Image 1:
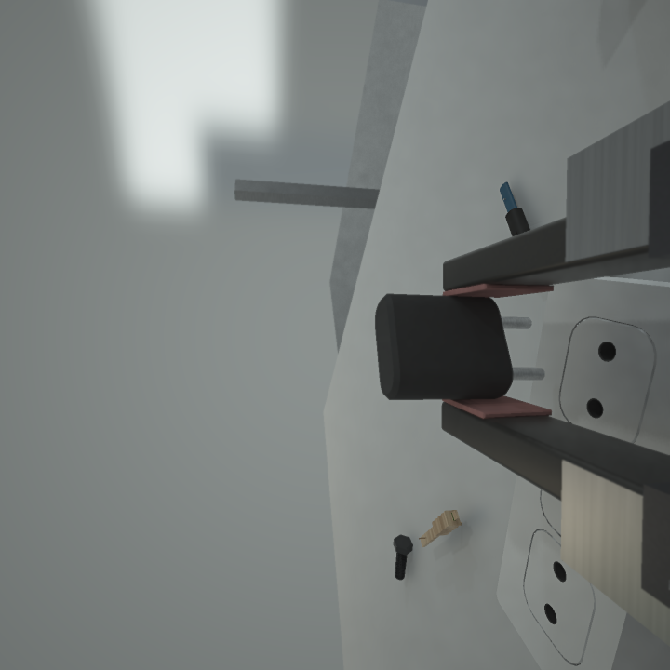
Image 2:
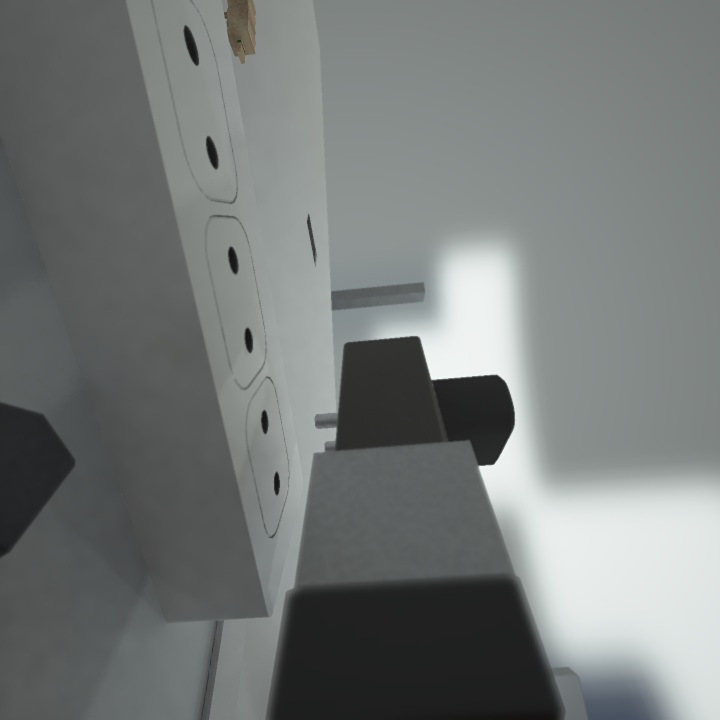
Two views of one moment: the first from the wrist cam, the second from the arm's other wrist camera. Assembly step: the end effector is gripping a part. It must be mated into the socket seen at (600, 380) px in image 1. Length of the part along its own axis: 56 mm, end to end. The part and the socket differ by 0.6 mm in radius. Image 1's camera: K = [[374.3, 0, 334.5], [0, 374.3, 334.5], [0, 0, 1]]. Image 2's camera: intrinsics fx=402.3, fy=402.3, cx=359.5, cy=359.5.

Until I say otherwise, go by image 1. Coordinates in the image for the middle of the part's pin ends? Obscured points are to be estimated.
(535, 347)
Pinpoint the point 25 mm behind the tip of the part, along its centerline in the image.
(469, 347)
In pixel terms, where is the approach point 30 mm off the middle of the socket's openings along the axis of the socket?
(514, 381)
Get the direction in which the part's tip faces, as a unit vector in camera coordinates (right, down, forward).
[0.99, 0.02, 0.15]
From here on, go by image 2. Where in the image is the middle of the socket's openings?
(271, 453)
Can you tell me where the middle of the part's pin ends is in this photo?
(320, 435)
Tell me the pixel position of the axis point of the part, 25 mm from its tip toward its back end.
(399, 429)
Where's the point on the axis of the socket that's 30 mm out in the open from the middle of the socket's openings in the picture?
(382, 444)
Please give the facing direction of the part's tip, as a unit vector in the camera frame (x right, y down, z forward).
[-1.00, 0.09, 0.03]
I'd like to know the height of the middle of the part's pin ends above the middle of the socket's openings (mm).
10.7 mm
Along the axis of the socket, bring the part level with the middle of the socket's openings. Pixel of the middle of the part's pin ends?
(287, 438)
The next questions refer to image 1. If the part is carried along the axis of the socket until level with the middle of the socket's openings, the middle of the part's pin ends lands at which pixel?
(561, 347)
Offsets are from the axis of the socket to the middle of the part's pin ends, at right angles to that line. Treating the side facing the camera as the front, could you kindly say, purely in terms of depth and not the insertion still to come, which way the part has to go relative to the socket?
Toward the front
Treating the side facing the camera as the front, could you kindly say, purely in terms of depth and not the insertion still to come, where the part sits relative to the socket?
Behind it
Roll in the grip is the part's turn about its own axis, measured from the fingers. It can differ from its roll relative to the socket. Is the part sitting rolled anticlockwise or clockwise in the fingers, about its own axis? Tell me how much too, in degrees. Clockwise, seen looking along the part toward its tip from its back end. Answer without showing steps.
Anticlockwise, 23.3 deg
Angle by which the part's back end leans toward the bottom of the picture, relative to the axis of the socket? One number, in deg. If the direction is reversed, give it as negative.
-0.7
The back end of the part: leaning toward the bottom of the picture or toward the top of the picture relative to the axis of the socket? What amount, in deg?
Up, 0.7 deg
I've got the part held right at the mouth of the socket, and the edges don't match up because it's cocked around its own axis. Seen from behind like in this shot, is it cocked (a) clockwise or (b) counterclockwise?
b
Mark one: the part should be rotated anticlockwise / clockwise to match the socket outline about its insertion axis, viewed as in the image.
clockwise
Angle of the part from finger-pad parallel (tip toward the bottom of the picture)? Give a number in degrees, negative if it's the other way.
1.2
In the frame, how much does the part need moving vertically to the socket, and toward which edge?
11.0 mm, toward the bottom edge
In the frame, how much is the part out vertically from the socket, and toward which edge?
11.0 mm, toward the top edge
